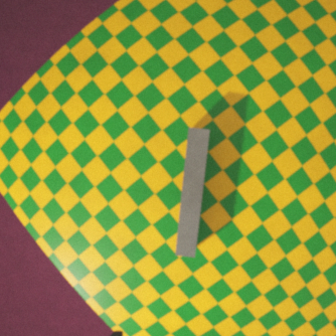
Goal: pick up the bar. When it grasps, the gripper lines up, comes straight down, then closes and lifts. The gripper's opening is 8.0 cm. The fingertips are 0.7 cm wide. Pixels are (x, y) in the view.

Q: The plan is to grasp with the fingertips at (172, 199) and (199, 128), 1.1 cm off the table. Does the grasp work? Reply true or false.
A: false
